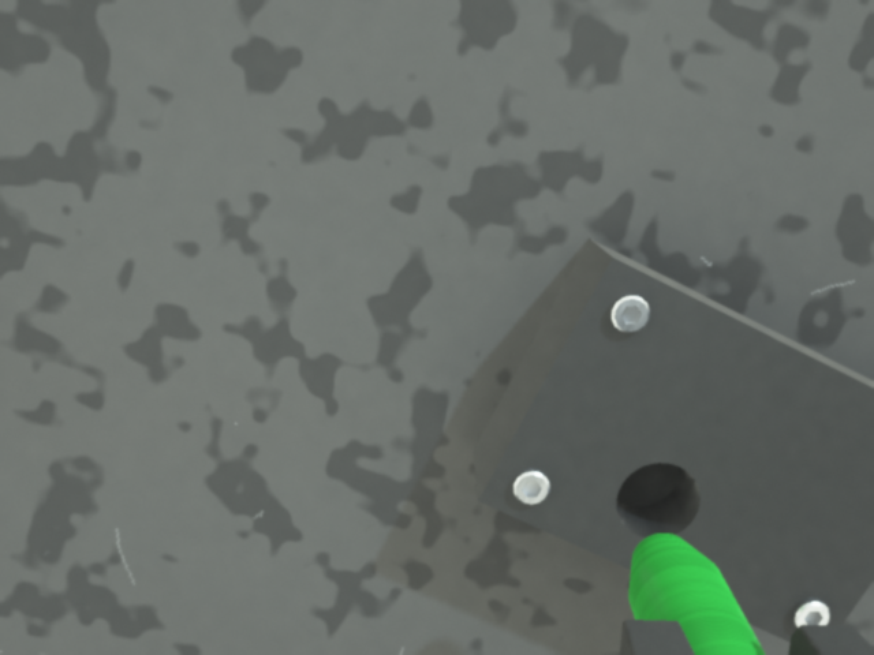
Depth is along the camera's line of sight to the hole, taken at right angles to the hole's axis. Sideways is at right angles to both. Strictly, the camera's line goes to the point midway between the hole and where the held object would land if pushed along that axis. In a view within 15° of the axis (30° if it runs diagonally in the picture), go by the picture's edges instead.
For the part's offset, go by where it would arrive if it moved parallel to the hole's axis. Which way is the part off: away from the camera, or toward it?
away

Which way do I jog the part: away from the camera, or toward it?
toward

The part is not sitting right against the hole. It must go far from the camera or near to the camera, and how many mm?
Near to the camera, by 1.0 mm.

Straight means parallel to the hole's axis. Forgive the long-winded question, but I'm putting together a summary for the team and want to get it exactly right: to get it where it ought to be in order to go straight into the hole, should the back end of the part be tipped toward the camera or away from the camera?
Toward

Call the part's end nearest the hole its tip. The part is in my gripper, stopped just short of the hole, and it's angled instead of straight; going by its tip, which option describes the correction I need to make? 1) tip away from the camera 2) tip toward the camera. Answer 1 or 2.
1

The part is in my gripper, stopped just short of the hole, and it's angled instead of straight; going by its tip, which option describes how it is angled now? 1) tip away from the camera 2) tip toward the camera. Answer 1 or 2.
2

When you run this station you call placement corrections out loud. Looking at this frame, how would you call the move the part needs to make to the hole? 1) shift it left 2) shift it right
2

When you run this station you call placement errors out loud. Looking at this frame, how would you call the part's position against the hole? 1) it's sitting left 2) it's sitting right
1

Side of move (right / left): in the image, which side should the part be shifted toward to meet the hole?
Right

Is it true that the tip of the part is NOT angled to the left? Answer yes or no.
yes

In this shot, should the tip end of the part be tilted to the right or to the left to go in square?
It should be tilted to the left.

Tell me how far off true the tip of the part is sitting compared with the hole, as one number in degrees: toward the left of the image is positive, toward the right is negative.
-2°
